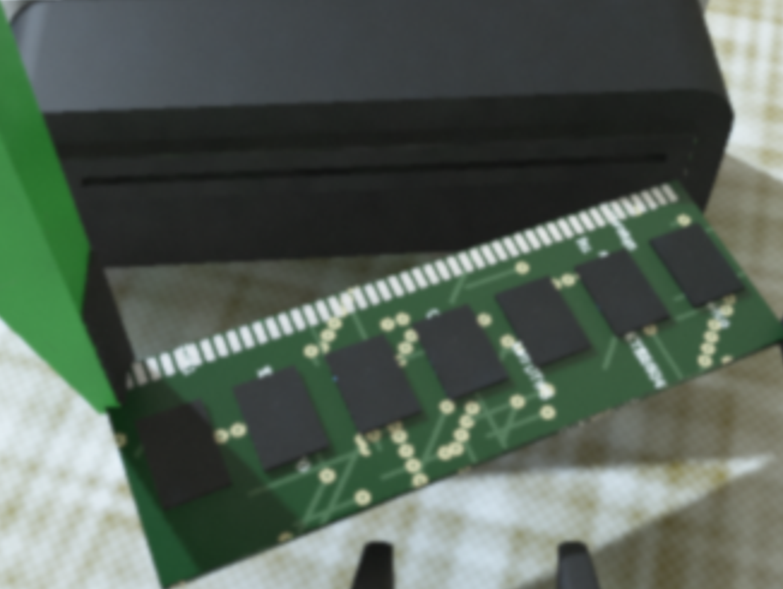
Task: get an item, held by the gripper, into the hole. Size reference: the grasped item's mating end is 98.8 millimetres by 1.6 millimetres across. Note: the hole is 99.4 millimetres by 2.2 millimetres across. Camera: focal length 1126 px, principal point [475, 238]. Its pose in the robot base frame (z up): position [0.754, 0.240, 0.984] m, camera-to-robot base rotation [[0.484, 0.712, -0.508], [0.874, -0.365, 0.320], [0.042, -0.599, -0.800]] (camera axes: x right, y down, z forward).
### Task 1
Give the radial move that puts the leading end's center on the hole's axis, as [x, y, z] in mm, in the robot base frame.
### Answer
[-1.6, -3.7, -0.8]

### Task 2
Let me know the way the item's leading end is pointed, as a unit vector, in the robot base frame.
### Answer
[-1.00, 0.06, 0.01]

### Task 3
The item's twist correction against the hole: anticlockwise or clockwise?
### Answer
The twist correction is anticlockwise.

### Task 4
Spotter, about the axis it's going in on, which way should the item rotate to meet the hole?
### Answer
Counterclockwise

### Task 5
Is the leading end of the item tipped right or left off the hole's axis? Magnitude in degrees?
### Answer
left, 20 degrees

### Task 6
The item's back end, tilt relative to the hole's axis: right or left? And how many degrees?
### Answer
right, 20 degrees

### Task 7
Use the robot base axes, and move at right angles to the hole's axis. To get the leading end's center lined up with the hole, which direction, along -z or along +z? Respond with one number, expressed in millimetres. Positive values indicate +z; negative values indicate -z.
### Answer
-0.8

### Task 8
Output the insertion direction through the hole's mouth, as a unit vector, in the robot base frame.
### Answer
[-0.91, 0.40, 0.00]

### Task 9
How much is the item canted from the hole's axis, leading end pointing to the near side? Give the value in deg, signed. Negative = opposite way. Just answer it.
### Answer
1

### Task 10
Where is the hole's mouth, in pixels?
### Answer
[379, 169]

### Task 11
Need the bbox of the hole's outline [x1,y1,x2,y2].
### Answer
[90, 154, 656, 185]

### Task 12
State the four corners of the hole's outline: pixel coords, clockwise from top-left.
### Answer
[90, 177], [656, 154], [654, 162], [93, 185]

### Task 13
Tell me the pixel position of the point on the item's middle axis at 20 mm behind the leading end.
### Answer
[463, 373]

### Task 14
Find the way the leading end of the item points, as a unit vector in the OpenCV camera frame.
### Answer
[-0.43, -0.74, 0.52]

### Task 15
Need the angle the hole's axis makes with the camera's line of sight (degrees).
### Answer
50 degrees

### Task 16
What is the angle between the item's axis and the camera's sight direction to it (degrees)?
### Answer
58 degrees

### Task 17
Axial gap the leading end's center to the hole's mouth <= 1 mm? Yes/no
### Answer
no

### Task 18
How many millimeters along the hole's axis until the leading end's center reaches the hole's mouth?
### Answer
22.0 mm

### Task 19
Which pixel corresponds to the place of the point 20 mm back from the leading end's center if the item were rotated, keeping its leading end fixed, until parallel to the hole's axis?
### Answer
[417, 382]

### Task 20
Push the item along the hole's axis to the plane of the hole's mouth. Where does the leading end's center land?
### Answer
[403, 165]
